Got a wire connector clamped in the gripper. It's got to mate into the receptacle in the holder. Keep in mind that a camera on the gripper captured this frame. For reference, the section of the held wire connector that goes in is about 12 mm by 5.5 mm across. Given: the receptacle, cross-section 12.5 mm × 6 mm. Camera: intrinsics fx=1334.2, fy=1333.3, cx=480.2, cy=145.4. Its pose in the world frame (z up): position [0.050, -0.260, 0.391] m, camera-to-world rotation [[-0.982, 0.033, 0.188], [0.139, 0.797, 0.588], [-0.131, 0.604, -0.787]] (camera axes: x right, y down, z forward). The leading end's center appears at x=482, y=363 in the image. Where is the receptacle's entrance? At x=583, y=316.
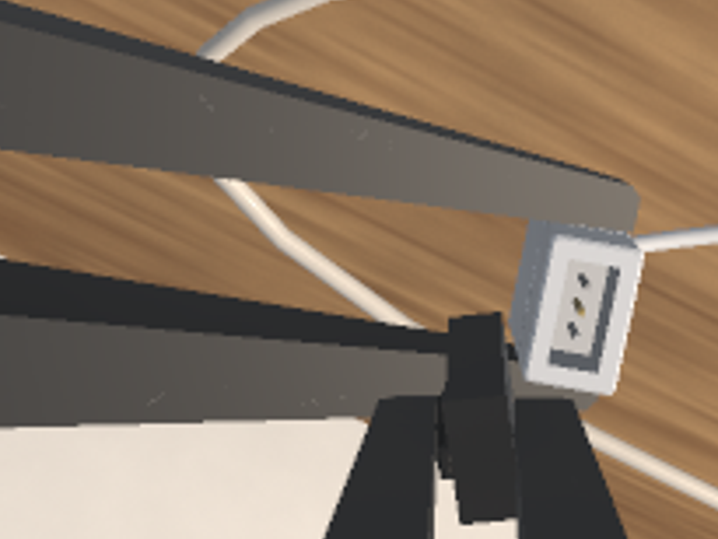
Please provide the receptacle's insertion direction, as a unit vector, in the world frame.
[0.23, 0.46, -0.85]
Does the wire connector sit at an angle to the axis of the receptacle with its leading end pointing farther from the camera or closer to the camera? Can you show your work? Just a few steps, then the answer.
Leading end at x=482, y=363
10 mm back along its center line: x=482, y=416
If it were straight, that would be at x=487, y=394
The difference has a component of 20.2 px farther from the camera
At about 9.93 px/mm, that's 20.2 / 9.93 = 2.0 mm
Its tail end leans asin(2.0 / 10) = 12° that way, so its leading end points closer to the camera
=> closer
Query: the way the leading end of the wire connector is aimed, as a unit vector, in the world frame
[0.17, 0.26, -0.95]
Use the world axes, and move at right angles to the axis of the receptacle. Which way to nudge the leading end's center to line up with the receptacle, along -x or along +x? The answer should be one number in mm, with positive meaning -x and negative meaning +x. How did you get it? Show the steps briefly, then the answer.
Move right ≈ 12.0 mm, along [-0.94, -0.11, -0.32]
Move farther from the camera ≈ 2.1 mm, along [-0.24, 0.88, 0.41]
x: 12.0 × -0.94 + 2.1 × -0.24 = -11.8 mm
=> 11.8
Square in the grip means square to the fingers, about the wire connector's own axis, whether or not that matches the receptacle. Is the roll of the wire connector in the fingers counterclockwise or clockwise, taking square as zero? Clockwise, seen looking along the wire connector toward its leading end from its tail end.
counterclockwise
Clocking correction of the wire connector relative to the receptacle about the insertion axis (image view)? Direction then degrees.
CW 19 deg
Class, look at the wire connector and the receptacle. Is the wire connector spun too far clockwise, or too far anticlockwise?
anticlockwise
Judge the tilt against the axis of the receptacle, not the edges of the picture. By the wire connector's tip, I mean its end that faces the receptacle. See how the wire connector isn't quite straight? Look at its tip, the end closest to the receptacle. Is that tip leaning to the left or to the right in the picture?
Right
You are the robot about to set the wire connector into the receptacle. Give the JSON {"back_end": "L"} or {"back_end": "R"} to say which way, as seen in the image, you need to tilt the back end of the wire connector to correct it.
{"back_end": "R"}
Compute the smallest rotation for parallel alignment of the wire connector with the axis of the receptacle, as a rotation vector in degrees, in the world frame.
[13, -5, 1]
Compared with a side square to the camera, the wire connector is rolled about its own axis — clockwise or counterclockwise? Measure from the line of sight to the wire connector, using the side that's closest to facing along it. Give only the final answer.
counterclockwise
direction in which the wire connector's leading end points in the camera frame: [0.00, -0.36, 0.93]
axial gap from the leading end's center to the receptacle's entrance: 11.5 mm
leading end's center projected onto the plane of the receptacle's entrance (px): x=476, y=332
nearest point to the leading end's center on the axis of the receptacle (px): x=597, y=345
